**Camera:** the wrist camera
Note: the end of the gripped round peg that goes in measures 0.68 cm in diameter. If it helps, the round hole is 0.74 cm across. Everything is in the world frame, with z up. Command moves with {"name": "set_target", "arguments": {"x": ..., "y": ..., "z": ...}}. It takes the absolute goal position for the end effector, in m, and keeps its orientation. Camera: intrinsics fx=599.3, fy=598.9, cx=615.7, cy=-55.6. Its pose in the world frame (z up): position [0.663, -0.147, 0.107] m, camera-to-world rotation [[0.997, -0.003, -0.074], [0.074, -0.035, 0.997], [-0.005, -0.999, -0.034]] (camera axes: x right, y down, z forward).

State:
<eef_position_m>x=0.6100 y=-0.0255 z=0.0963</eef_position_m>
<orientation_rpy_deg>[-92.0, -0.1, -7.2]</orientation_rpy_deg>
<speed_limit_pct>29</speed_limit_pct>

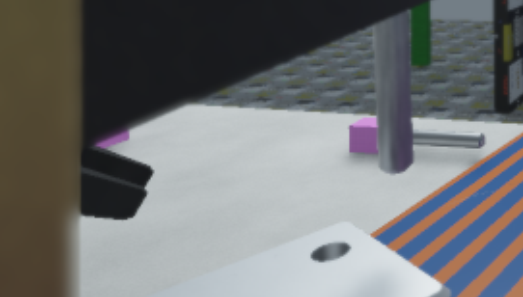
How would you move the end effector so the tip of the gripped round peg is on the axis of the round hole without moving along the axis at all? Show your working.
Now at x=0.6100 y=-0.0255 z=0.0963
Move by x=-0.0128 y=-0.0025 z=0.0000
x: 0.6100 - 0.0128 = 0.5972
y: -0.0255 - 0.0025 = -0.0280
z: 0.0963 + 0.0000 = 0.0963
=> {"name": "set_target", "arguments": {"x": 0.5972, "y": -0.0280, "z": 0.0963}}

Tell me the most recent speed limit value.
29%

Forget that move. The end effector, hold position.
{"name": "set_target", "arguments": {"x": 0.6100, "y": -0.0255, "z": 0.0963}}
